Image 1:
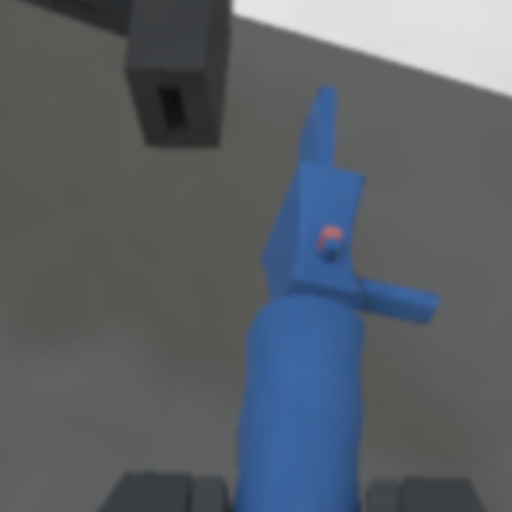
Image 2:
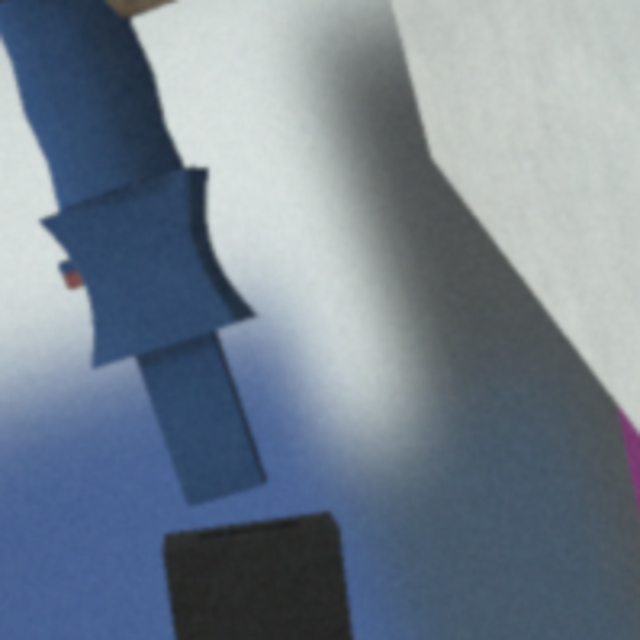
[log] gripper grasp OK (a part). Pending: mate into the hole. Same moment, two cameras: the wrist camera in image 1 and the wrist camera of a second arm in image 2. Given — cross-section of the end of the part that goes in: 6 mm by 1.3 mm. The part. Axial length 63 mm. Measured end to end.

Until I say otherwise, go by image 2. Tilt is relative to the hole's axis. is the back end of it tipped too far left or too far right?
left

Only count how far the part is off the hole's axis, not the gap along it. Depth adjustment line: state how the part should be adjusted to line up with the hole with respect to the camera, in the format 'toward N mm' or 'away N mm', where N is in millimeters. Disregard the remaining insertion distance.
toward 11.7 mm

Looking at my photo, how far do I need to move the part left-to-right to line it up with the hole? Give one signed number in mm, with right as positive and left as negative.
+1.1 mm

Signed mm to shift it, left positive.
-1.1 mm
